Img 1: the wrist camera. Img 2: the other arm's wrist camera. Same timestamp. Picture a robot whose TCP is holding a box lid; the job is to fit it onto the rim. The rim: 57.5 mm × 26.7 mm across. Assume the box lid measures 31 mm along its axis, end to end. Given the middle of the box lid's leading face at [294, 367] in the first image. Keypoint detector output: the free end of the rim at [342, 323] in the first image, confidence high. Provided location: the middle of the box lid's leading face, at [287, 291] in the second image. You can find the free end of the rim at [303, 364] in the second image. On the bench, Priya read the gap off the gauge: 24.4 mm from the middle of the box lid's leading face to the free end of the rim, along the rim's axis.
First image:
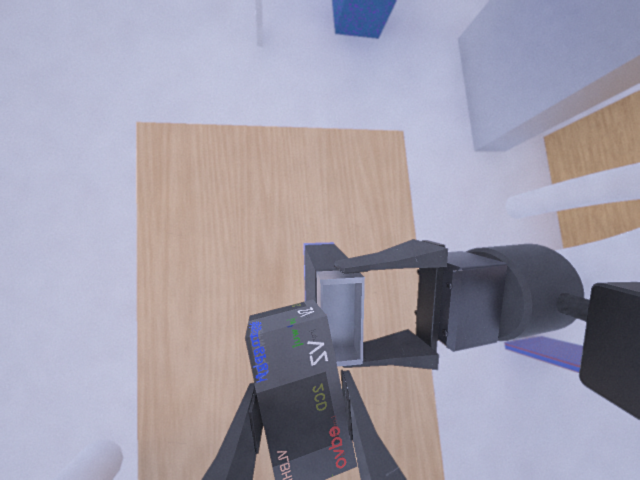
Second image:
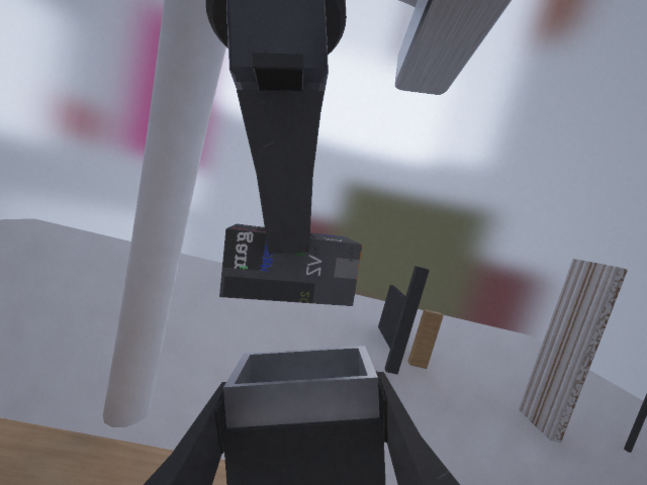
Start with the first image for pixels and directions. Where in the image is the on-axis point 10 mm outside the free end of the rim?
[346, 332]

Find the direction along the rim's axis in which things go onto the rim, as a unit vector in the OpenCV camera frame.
[-0.14, -0.18, 0.97]

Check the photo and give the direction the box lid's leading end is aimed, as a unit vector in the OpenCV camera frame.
[-0.20, 0.01, 0.98]

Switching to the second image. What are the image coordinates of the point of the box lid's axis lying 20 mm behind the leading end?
[292, 254]

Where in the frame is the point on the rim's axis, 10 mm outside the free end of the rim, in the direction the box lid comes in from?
[301, 340]

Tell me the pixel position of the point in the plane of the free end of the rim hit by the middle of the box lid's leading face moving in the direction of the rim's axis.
[290, 336]

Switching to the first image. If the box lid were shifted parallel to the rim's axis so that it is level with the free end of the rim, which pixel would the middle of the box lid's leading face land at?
[292, 340]

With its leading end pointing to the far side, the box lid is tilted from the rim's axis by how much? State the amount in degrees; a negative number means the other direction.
10

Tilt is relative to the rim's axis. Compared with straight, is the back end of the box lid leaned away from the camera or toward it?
Toward the camera

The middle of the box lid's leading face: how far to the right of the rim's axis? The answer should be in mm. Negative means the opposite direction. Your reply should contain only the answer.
-31

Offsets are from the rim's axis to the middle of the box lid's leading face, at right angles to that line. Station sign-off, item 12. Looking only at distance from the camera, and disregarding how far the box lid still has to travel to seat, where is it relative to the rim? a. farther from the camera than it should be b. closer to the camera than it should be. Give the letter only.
a

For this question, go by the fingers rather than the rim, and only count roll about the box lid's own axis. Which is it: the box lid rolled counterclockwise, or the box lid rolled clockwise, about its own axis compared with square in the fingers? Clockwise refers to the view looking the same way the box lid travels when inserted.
Counterclockwise

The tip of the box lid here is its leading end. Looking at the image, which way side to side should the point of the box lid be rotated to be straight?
Right

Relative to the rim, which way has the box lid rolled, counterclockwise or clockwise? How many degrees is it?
Counterclockwise, 9 degrees

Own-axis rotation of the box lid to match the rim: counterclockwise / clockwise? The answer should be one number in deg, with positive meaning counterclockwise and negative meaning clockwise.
-9
